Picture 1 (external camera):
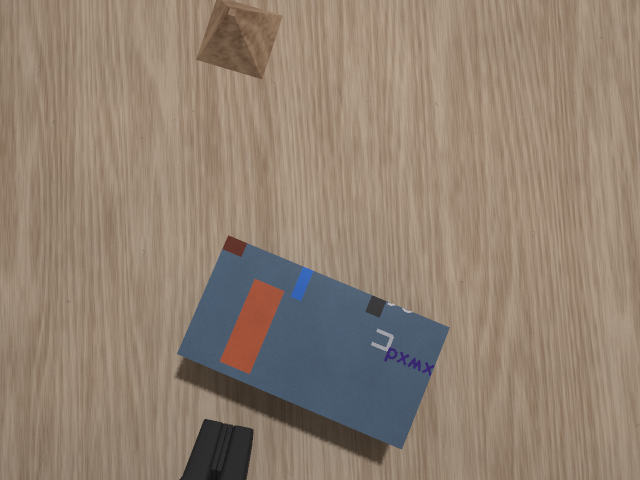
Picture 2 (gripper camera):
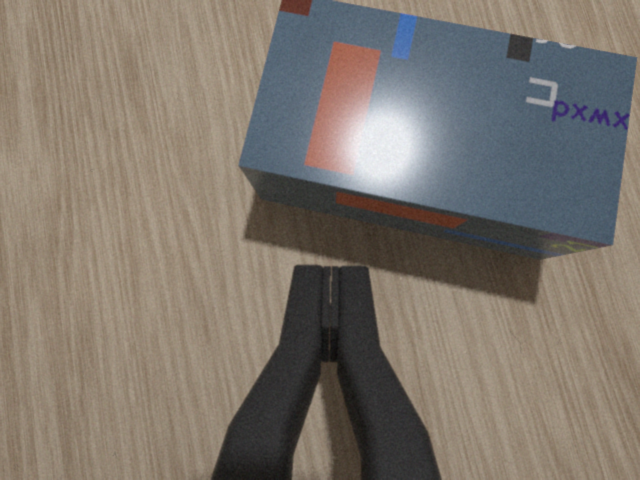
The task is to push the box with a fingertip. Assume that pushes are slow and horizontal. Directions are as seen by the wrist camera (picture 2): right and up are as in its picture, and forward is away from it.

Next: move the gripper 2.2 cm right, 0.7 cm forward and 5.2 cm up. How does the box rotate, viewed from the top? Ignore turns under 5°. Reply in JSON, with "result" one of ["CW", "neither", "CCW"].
{"result": "CW"}
